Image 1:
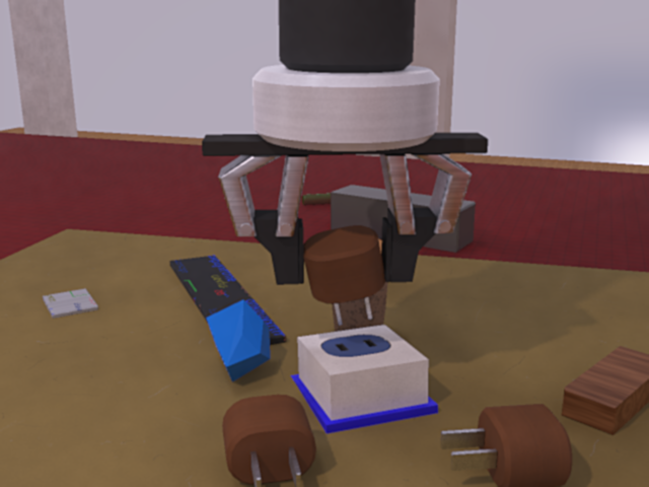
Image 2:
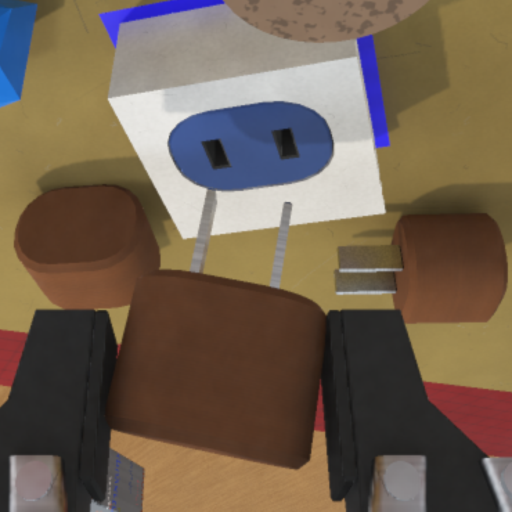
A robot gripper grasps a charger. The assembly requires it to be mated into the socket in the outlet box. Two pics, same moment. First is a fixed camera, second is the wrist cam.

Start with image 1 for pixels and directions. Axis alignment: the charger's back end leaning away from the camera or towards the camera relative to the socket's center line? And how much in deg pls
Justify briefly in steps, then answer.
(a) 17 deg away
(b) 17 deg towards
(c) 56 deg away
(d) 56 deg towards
If it were straight, the charger would be seen about 71° from end-on
It's seen about 54° from end-on
Its back end leans 71 - 54 = 17° towards the camera, so its tip points away from the camera
Answer: b

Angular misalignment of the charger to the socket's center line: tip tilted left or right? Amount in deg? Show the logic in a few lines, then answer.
Tip at [354, 318]
30 mm back along its center line: [342, 258]
If it were straight, that would be at [353, 248]
The difference has a component of 10.6 px left
At about 2.47 px/mm, that's 10.6 / 2.47 = 4.3 mm
Its back end leans asin(4.3 / 30) = 8° that way, so its tip points right
Answer: 8 deg right

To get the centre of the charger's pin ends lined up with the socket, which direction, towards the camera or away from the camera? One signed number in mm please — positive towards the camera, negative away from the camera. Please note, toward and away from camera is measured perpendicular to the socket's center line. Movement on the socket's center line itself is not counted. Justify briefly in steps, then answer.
Image 1: tip at [354, 318], socket at [355, 345]
Image 2: tip at [249, 200], socket at [250, 149]
Let g be the gap along the axis, d the offset away from image 1's camera, and s the offset to the right in image 1
s ≈ -0.4 mm
In image 1 it looks 11.3 mm out along the axis: 0.93 g + 0.36 d = 11.3
In image 2 it looks 8.6 mm out along the axis: 0.78 g - 0.62 d + 0.09 s = 8.6
Solving: g = 11.8 mm, d = 0.9 mm
Answer: +0.9

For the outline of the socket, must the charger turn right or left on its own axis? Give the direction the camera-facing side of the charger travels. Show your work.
Across its tip, its midline runs from [338, 321] to [371, 314]
Matched to the socket, that would run from [339, 323] to [369, 312]
So it's rolled about 15° left
Answer: right

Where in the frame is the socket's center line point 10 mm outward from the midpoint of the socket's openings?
[355, 322]

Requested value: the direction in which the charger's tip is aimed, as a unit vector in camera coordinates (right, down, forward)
[0.18, 0.85, 0.50]

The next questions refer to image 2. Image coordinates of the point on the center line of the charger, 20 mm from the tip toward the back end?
[227, 321]

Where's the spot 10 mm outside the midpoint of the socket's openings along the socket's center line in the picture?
[251, 195]

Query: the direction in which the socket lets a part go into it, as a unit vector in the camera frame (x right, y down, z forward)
[0.02, -0.73, 0.68]

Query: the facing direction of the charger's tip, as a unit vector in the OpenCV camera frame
[0.19, -0.88, 0.44]

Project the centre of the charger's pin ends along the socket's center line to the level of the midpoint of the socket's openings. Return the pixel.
[249, 146]

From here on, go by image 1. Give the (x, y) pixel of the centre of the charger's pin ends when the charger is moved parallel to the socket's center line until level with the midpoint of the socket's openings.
[355, 344]
